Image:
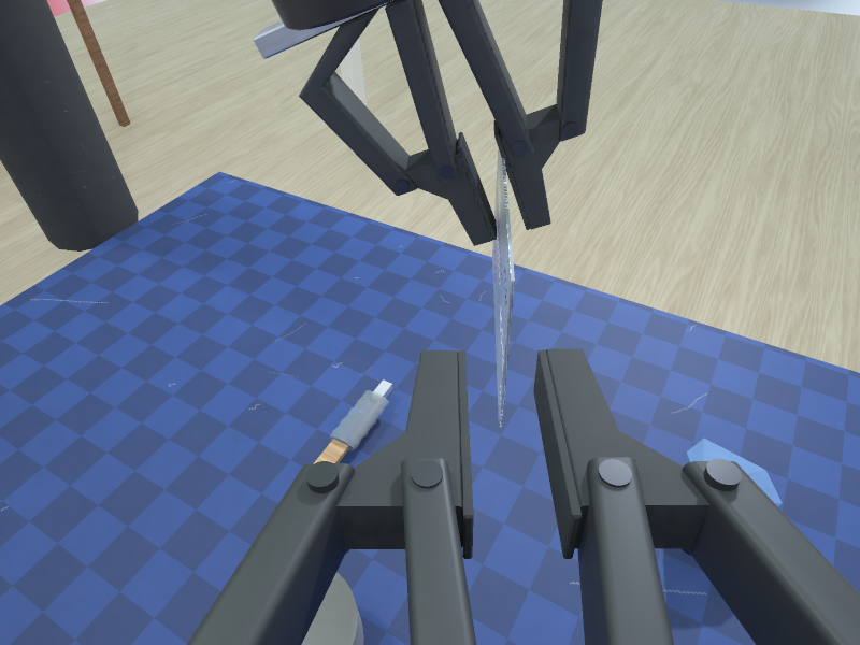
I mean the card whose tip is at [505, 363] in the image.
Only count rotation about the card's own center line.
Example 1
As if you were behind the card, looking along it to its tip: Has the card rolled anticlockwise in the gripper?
Yes
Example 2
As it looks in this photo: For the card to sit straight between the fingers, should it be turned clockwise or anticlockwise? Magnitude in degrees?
Anticlockwise, 20 deg
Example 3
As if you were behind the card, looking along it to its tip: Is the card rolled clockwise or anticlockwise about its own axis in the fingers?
Anticlockwise
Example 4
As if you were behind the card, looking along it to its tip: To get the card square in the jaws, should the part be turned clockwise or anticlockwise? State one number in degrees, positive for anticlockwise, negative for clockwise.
-20
